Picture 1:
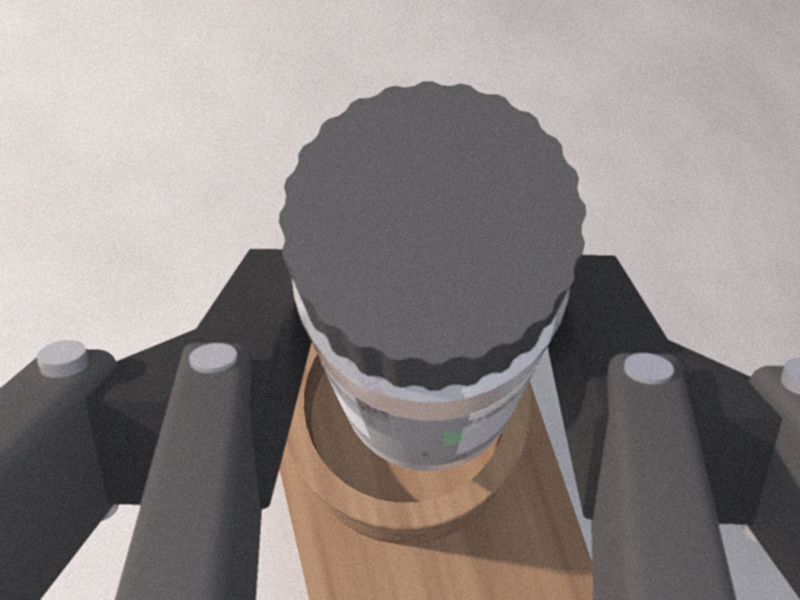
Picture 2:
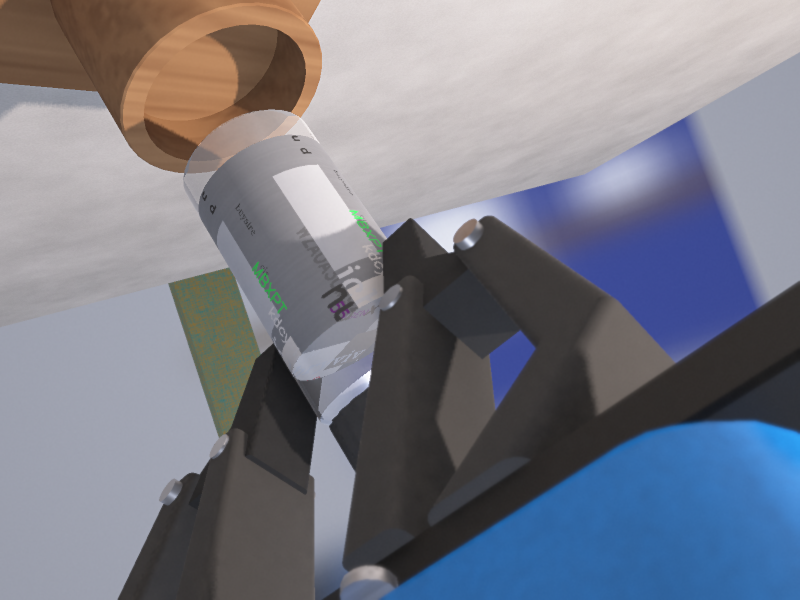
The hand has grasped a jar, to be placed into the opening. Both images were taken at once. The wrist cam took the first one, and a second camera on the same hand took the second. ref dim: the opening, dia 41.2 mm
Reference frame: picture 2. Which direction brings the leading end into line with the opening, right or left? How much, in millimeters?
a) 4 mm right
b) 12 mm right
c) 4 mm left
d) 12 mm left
a
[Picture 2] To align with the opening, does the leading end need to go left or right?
right
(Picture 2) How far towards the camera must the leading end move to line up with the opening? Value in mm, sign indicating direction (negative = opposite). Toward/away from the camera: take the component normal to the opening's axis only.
1
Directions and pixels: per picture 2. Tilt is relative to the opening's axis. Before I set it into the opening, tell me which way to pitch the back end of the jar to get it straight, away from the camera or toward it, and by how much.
Away from the camera by 2°
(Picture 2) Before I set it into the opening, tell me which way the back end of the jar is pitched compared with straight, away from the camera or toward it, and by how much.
Toward the camera by 2°
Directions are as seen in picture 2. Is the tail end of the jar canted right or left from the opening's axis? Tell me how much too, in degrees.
0°
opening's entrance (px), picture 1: (405, 399)
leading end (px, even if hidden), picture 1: (428, 385)
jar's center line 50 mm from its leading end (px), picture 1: (429, 299)
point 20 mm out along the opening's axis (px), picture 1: (404, 372)
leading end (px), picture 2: (246, 157)
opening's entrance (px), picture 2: (230, 99)
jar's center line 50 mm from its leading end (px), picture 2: (357, 330)
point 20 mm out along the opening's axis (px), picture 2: (270, 161)
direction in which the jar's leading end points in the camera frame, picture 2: [-0.54, -0.79, 0.30]
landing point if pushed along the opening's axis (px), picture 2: (216, 111)
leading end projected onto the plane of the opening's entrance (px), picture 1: (426, 404)
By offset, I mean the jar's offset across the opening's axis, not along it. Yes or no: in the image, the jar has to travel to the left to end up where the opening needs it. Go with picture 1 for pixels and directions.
Yes
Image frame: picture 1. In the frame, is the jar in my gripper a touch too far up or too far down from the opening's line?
down
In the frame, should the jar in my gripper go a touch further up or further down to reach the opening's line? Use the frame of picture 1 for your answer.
up
